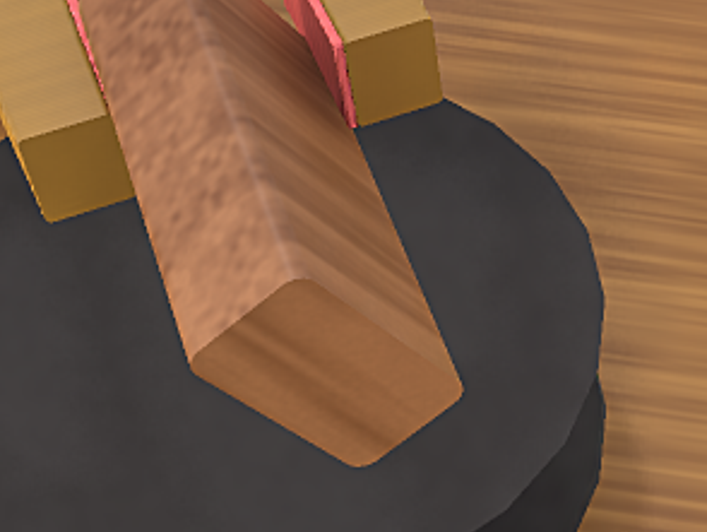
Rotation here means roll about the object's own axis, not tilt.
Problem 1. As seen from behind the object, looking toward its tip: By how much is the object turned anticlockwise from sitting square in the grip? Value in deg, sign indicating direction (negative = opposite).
-31
